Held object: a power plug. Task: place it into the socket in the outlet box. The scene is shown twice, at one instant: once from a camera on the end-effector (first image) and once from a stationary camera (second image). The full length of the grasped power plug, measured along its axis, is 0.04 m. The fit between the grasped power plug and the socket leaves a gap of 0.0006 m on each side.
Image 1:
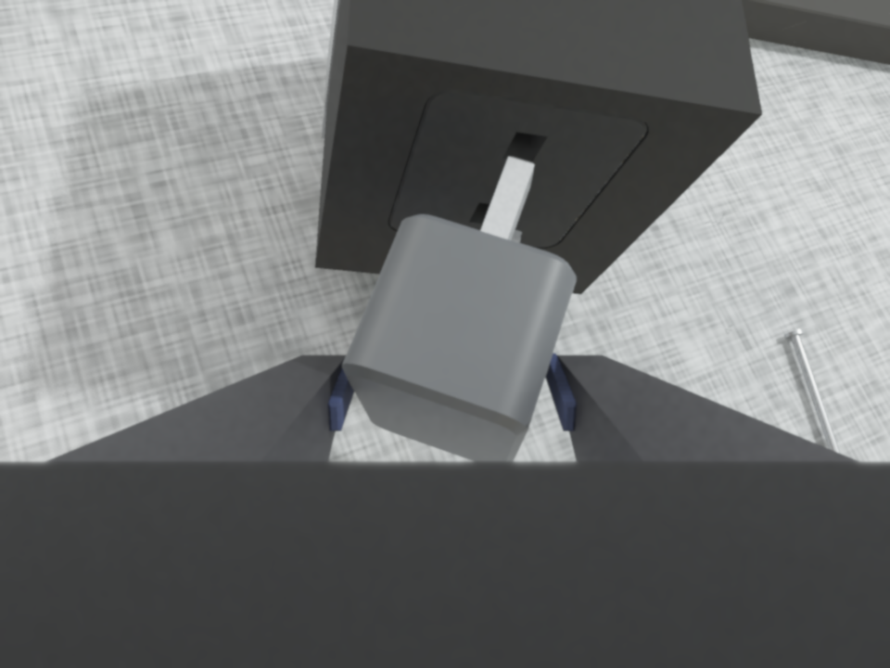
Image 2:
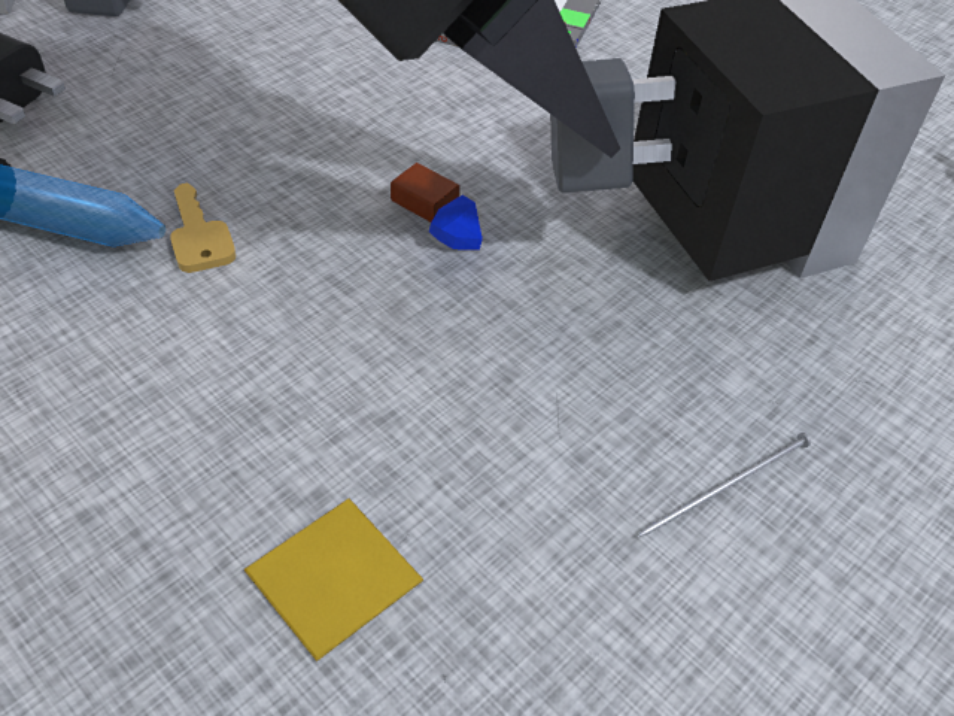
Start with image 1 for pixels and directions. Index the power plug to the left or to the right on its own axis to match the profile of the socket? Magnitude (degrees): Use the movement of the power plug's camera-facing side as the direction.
Right, 13°

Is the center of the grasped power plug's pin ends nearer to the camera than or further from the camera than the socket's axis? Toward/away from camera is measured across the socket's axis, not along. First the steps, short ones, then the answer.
Image 1: leading end at [515, 204], socket at [504, 183]
Image 2: leading end at [672, 119], socket at [688, 128]
Let g be the gap along the axis, d the offset away from image 1's camera, and s the offset to the right in image 1
s ≈ 1.7 mm
In image 1 it looks 3.5 mm out along the axis: 0.85 g + 0.53 d = 3.5
In image 2 it looks -4.3 mm across the axis (down is positive): 0.92 d + 0.39 s = -4.3
Solving: g = 7.5 mm, d = -5.4 mm
So: Nearer

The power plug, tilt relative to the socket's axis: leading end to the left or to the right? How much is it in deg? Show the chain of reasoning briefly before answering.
Leading end at [515, 204]
30 mm back along its center line: [455, 369]
If it were straight, that would be at [521, 377]
The difference has a component of 65.9 px to the left
At about 6.57 px/mm, that's 65.9 / 6.57 = 10.0 mm
Its back end leans asin(10.0 / 30) = 19° that way, so its leading end points to the right
So: Right, 19°

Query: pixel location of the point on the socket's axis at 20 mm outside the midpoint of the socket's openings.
[507, 287]

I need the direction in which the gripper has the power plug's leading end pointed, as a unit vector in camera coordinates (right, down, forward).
[0.33, -0.89, 0.30]

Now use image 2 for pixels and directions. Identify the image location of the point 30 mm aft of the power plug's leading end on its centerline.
[582, 127]

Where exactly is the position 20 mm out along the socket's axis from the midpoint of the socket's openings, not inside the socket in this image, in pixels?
[636, 140]

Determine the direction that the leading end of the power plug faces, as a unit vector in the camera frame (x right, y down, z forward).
[1.00, -0.09, -0.01]

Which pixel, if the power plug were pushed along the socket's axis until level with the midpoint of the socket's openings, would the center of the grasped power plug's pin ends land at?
[692, 114]

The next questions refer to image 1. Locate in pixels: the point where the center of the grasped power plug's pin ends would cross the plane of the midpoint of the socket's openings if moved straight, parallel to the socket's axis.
[513, 166]

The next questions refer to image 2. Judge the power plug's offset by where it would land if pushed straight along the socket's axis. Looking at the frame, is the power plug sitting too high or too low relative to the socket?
Too high

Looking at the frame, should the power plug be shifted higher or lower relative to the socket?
Lower
